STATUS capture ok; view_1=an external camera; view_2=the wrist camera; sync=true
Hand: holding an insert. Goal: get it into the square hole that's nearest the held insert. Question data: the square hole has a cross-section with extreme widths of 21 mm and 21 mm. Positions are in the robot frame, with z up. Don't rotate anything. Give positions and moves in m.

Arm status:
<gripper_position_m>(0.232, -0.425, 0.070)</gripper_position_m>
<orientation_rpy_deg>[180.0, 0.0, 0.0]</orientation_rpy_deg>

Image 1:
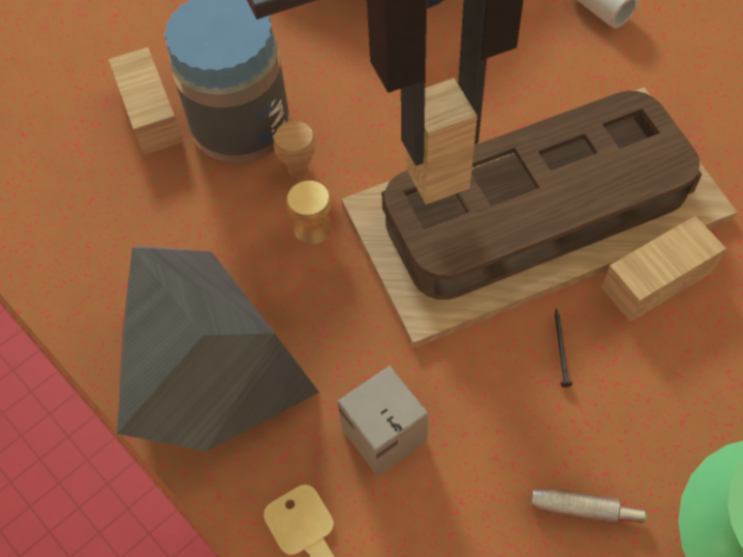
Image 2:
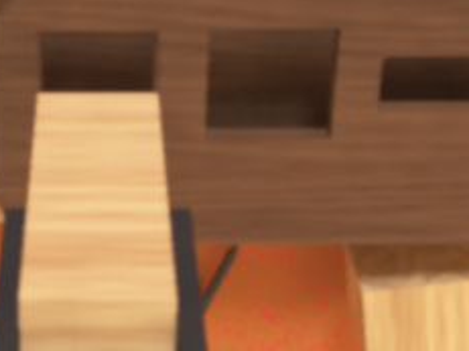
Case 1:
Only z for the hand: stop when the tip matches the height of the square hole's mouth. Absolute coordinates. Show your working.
Now at (0.232, -0.425, 0.070)
Move by (0.000, 0.000, -0.018)
x: 0.232 + 0.000 = 0.232
y: -0.425 + 0.000 = -0.425
z: 0.070 - 0.018 = 0.052
So: (0.232, -0.425, 0.052)
